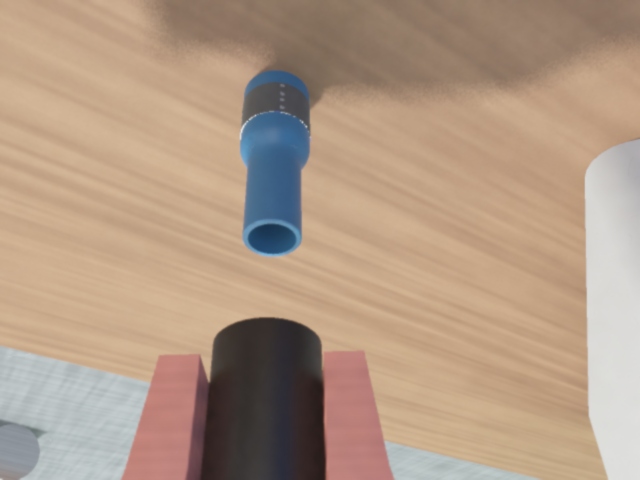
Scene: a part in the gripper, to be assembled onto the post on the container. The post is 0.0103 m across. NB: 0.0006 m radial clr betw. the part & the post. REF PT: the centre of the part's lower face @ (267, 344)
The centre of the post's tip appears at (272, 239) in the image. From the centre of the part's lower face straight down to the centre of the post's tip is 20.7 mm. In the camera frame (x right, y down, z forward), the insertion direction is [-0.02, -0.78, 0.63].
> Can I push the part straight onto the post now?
Yes. It's lined up and straight, so push it straight on.
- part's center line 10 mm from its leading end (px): (265, 407)
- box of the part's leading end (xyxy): [213, 315, 321, 370]
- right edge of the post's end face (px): (301, 240)
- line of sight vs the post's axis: 51°
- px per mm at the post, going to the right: 5.8
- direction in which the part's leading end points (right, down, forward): [-0.03, -0.78, 0.63]
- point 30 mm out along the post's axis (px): (266, 403)
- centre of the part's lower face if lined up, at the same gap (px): (268, 345)
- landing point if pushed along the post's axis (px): (271, 238)
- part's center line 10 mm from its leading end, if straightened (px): (265, 407)
